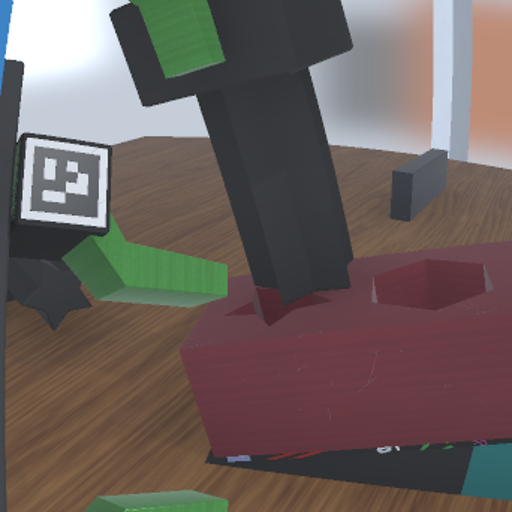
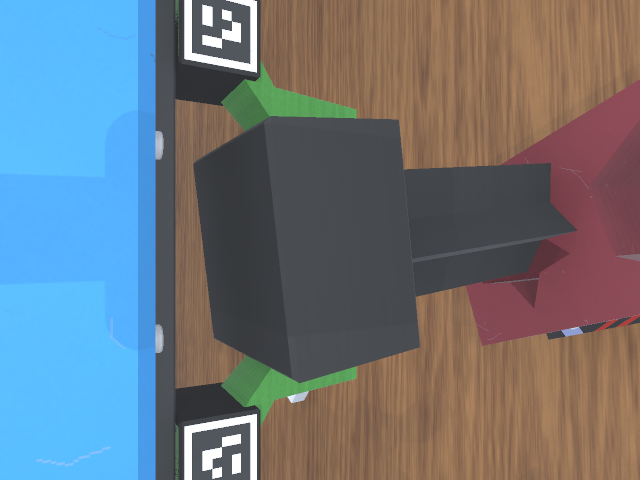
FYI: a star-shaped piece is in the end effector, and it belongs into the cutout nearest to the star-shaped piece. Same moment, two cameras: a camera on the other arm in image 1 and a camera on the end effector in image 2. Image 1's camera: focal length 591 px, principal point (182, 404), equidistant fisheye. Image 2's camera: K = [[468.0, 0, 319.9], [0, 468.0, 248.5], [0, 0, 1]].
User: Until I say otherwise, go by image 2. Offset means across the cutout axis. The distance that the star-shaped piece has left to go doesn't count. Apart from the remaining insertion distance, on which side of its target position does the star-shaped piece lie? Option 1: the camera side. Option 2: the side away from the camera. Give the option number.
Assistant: 1
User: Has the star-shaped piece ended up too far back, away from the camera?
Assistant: No
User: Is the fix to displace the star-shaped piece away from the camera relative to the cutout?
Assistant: Yes
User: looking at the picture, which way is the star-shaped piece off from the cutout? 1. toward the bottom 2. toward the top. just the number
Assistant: 2
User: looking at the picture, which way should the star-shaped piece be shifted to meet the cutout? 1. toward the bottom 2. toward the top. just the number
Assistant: 1
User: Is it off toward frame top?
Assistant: Yes
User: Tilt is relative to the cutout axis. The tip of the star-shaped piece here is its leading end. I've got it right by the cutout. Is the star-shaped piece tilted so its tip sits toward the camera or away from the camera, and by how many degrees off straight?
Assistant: Tip away from the camera, 1.7°
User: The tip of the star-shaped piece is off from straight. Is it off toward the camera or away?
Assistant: away
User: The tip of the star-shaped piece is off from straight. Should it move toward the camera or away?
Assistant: toward
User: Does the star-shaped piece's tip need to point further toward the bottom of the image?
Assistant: Yes
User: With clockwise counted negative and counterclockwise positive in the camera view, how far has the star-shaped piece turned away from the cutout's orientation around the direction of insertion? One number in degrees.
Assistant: -18.6°
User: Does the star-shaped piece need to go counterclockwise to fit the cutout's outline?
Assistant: Yes
